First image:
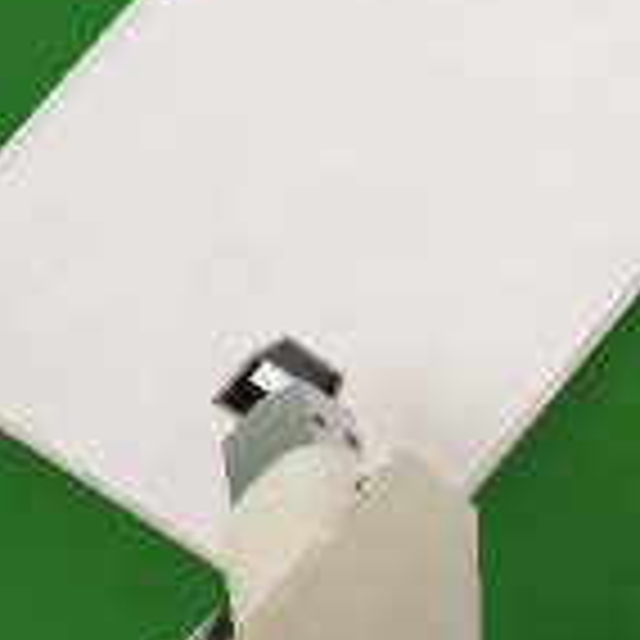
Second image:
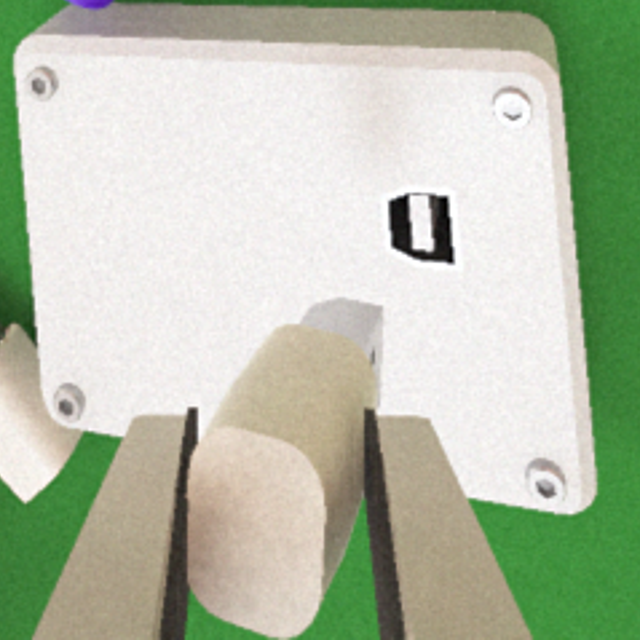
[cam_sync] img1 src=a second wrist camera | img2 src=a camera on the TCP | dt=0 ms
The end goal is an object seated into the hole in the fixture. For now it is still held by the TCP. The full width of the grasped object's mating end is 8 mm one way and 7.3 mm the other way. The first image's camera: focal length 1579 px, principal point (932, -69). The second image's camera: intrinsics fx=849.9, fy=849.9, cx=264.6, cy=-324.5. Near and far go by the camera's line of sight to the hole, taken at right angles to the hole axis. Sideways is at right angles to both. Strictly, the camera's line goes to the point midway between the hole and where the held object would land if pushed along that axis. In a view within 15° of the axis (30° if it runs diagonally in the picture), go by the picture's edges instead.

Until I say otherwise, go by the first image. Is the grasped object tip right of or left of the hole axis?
Right

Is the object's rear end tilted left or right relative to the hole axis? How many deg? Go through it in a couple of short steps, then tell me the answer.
Tip at (293, 427)
10 mm back along its center line: (309, 499)
If it were straight, that would be at (273, 480)
The difference has a component of 40.6 px right
At about 13.68 px/mm, that's 40.6 / 13.68 = 3.0 mm
Its rear end leans asin(3.0 / 10) = 17° that way, so its tip points left
Answer: Right, 17°

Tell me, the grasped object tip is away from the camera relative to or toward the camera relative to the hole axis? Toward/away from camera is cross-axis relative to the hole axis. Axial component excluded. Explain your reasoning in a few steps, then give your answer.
The first image: tip at (293, 427), hole at (285, 392)
The second image: tip at (346, 344), hole at (420, 226)
Let g be the gap along the axis, d the offset away from the first image's camera, and s the offset to the right in the first image
s ≈ 1.7 mm
In the first image it looks 2.4 mm out along the axis: 0.38 g + 0.93 d - 0.01 s = 2.4
In the second image it looks 11.6 mm out along the axis: 0.56 g - 0.44 d - 0.7 s = 11.6
Solving: g = 18.8 mm, d = -5.1 mm
Answer: Toward

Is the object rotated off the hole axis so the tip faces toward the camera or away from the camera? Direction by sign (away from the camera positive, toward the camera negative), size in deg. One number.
-5
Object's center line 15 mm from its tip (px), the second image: (306, 421)
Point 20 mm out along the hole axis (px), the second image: (399, 361)
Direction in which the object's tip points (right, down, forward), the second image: [0.30, 0.29, 0.91]
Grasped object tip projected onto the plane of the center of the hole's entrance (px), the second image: (375, 222)
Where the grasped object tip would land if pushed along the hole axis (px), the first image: (323, 346)

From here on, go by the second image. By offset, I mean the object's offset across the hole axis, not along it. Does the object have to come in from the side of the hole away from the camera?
Yes

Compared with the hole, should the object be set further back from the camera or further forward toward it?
Further forward
